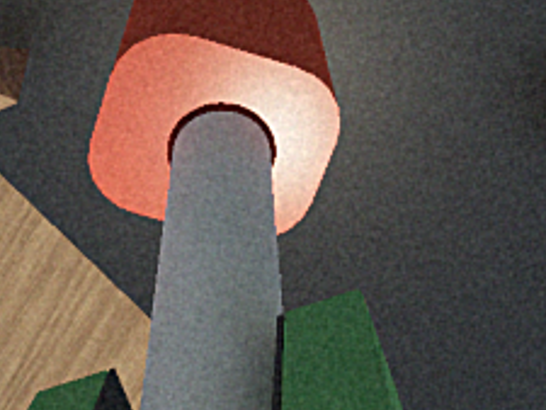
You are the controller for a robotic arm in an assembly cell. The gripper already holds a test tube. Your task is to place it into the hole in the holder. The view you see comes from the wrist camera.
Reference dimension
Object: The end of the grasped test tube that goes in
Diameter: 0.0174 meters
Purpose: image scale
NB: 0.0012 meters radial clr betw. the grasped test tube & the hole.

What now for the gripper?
It's lined up and straight, so guide it straight in.
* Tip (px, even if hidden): (222,152)
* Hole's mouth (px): (222,151)
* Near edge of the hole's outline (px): (223,102)
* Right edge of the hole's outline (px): (276,152)
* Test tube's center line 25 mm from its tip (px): (220,227)
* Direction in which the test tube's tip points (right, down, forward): [-0.09, -0.41, 0.91]
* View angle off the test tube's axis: 28 degrees
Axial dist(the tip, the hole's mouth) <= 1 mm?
Yes
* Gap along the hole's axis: 0 mm
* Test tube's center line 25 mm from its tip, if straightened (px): (220,227)
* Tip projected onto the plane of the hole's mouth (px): (222,151)
